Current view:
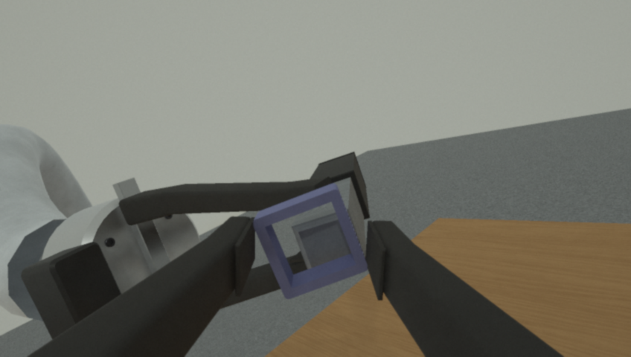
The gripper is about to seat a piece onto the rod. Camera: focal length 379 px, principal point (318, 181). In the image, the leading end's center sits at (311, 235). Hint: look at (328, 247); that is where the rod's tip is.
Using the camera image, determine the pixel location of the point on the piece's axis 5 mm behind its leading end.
(311, 240)
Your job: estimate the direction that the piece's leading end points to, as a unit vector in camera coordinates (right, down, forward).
[-0.01, -0.19, 0.98]
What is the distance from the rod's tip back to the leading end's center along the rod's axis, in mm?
4.2 mm
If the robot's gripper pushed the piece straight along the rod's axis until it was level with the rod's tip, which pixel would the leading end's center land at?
(312, 231)
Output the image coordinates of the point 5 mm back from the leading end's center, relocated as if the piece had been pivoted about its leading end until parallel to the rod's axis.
(309, 240)
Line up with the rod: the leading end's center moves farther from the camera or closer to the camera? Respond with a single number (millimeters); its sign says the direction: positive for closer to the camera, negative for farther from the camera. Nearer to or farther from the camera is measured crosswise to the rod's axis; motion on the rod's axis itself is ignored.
-3.9
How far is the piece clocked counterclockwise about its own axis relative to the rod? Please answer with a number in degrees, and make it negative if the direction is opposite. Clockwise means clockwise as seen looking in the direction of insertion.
2
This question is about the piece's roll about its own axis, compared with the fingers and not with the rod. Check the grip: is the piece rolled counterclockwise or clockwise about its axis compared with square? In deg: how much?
Counterclockwise, 23°
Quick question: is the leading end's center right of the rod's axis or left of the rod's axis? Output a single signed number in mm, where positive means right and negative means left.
-6.4
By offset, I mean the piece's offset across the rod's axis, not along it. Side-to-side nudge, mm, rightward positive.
6.4 mm
